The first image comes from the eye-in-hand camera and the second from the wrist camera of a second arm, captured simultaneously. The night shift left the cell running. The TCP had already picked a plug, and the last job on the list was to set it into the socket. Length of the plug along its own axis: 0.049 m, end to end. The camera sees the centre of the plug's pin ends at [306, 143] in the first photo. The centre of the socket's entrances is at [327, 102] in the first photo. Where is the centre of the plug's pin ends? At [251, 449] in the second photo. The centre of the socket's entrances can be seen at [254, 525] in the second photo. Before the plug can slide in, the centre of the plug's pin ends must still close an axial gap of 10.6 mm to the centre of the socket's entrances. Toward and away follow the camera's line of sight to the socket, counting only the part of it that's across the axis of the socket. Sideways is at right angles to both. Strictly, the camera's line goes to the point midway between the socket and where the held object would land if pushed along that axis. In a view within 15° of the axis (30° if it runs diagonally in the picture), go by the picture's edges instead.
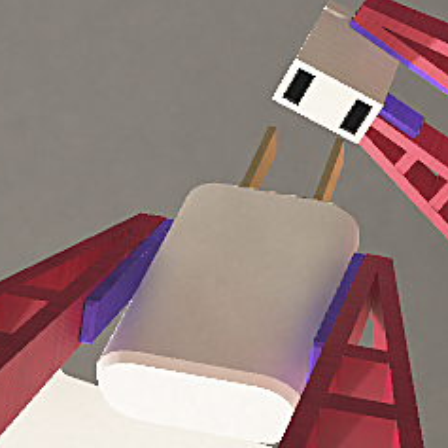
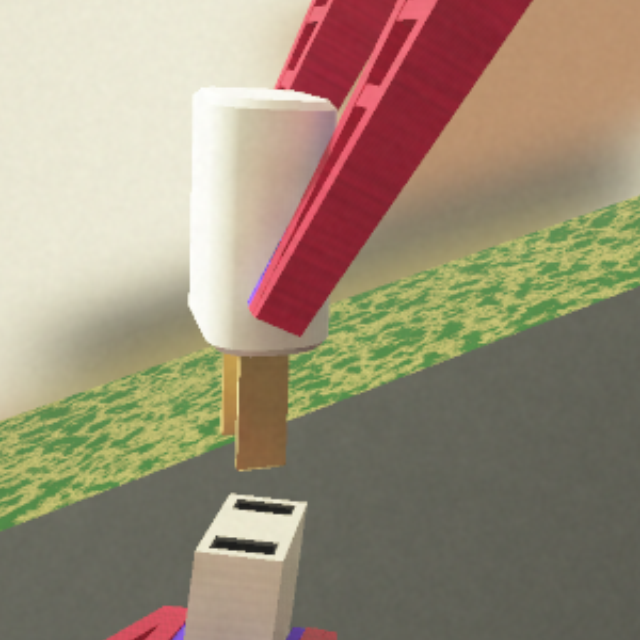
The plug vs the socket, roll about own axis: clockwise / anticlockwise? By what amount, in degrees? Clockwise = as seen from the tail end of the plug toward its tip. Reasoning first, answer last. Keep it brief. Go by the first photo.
Across its tip, its midline runs from [269, 137] to [344, 150]
Matched to the socket, that would run from [272, 127] to [340, 160]
So it's rolled about 22° anticlockwise
So: 22° anticlockwise

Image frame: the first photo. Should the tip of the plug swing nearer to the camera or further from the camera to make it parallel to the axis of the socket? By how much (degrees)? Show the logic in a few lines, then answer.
Tip at [306, 143]
30 mm back along its center line: [247, 284]
If it were straight, that would be at [245, 270]
The difference has a component of 12.6 px further from the camera
At about 4.61 px/mm, that's 12.6 / 4.61 = 2.7 mm
Its tail end leans asin(2.7 / 30) = 5° that way, so its tip points nearer to the camera
So: 5° further

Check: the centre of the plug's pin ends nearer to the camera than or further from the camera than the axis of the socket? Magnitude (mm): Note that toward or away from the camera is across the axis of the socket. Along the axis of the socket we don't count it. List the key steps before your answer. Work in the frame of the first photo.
The first photo: tip at [306, 143], socket at [327, 102]
The second photo: tip at [251, 449], socket at [254, 525]
Let g be the gap along the axis, d the offset away from the first photo's camera, and s the offset to the right in the first photo
s ≈ -0.1 mm
In the first photo it looks 8.2 mm out along the axis: 0.65 g + 0.76 d = 8.2
In the second photo it looks 9.8 mm out along the axis: 0.91 g + 0.03 d - 0.41 s = 9.8
Solving: g = 10.7 mm, d = 1.7 mm
So: 1.7 mm further

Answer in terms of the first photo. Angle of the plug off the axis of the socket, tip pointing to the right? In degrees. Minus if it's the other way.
-2
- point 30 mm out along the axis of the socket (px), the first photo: [273, 213]
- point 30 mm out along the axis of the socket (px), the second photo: [283, 313]
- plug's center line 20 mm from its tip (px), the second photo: [256, 307]
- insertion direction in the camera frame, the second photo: [-0.15, 0.99, 0.07]
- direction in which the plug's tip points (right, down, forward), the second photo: [-0.06, 0.99, 0.12]
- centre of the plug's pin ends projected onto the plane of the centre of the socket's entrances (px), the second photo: [242, 524]
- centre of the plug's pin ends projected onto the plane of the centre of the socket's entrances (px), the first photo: [323, 108]
